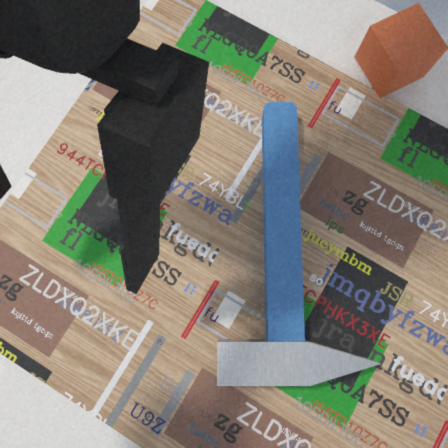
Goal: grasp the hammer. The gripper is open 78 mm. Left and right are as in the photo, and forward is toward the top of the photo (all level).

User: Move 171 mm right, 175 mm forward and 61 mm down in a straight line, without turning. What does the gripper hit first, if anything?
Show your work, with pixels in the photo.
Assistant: Path of the gripper's tip: (66, 236) to (361, 0)
Height above the table: 89 mm to 28 mm
After 201 mm, a finger hits the cube at (385, 49).
Answer: The cube
